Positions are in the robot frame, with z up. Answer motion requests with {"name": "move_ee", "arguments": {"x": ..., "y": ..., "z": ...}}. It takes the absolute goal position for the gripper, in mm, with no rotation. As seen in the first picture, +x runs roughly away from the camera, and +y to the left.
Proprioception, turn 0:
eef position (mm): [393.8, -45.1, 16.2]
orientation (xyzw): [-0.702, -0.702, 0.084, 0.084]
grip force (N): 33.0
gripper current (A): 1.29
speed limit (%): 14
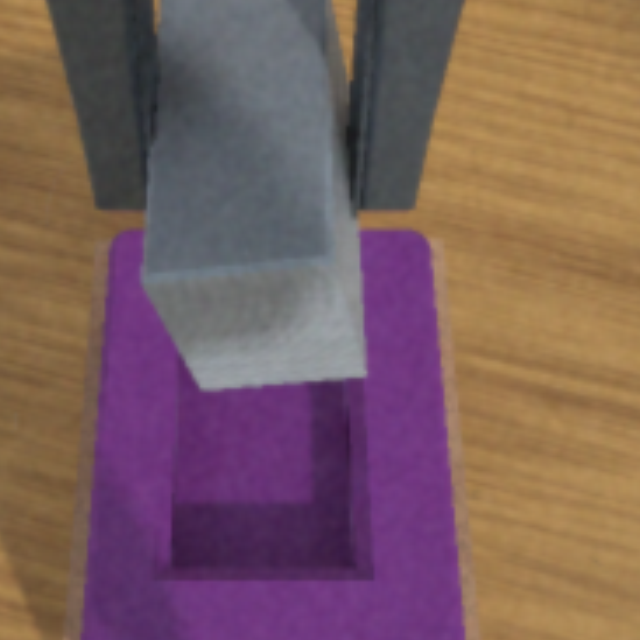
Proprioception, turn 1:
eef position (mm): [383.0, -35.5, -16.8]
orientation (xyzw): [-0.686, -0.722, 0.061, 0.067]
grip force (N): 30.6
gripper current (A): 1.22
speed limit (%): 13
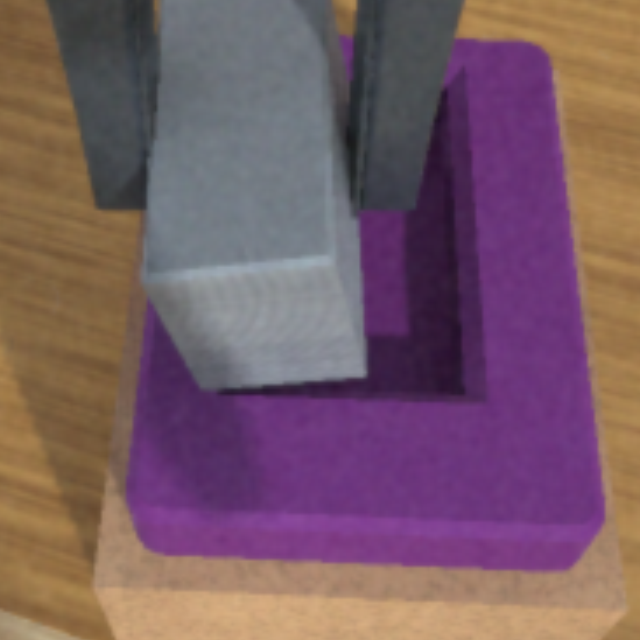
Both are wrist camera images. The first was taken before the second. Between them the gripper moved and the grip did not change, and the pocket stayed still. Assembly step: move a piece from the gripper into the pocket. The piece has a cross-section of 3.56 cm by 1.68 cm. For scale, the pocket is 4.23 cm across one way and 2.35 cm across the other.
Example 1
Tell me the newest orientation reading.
[-0.686, -0.722, 0.061, 0.067]
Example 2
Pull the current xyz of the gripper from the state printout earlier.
[383.0, -35.5, -16.8]
